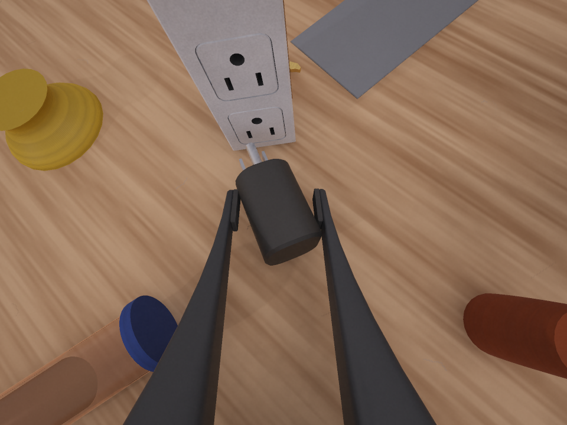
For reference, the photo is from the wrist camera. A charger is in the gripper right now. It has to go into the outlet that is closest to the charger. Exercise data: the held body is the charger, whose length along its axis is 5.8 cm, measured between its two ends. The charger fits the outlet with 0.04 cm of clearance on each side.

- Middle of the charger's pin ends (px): (250, 152)
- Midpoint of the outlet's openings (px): (259, 127)
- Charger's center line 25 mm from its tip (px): (268, 191)
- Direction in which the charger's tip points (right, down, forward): [-0.38, -0.86, 0.35]
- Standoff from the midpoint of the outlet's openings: 12.9 mm
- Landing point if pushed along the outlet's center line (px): (249, 130)
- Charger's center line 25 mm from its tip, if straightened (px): (254, 197)
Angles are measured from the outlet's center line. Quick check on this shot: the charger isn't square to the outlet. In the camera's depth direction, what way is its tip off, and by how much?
Away from the camera, 7°
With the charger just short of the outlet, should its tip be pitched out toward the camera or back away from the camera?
Out toward the camera
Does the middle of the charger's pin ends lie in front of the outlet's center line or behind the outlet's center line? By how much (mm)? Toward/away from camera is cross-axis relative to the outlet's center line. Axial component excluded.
2.3 mm behind
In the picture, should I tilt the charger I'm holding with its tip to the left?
No
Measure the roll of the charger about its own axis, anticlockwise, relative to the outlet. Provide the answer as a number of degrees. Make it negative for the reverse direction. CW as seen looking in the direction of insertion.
-8
